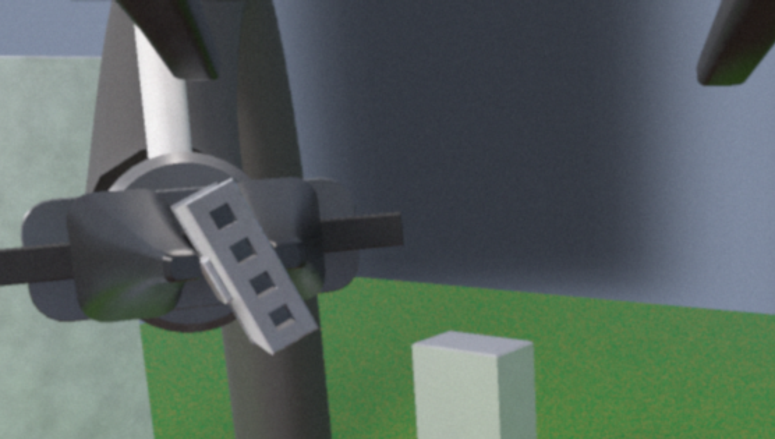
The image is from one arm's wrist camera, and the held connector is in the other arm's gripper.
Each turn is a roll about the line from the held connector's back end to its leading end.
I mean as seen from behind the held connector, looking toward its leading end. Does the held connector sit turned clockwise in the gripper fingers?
Yes
